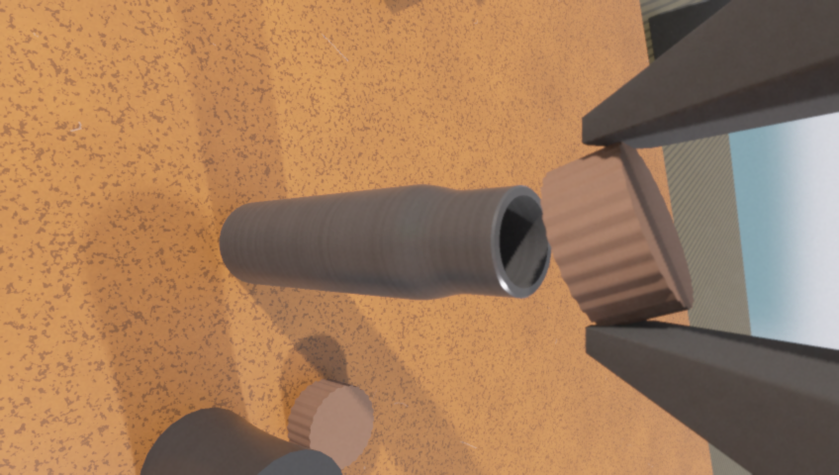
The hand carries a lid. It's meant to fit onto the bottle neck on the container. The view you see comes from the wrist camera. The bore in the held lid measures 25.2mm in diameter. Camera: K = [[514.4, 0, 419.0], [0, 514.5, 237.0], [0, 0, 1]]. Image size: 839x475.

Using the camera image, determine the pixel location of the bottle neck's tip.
[525, 241]

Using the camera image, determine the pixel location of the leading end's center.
[581, 247]

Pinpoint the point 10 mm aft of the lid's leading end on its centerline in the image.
[635, 229]

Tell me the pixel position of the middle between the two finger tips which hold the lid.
[615, 234]

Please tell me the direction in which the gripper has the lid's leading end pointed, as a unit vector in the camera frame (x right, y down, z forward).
[-0.77, 0.33, 0.55]

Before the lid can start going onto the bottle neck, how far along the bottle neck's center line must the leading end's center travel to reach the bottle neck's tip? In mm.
14.9 mm

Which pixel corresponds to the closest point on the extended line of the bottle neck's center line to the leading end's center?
[592, 241]

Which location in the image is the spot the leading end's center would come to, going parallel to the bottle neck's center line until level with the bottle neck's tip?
[512, 247]

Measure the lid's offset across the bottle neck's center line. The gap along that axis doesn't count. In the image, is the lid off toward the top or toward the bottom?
Bottom

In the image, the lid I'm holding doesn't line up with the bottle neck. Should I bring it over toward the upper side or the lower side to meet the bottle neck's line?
upper

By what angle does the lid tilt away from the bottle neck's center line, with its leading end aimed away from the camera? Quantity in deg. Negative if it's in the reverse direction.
-7

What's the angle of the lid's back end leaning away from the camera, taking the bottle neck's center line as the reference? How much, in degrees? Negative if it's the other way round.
7

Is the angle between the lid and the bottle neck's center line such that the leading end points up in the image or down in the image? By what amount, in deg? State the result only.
19° down

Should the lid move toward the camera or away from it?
away

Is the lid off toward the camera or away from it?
toward
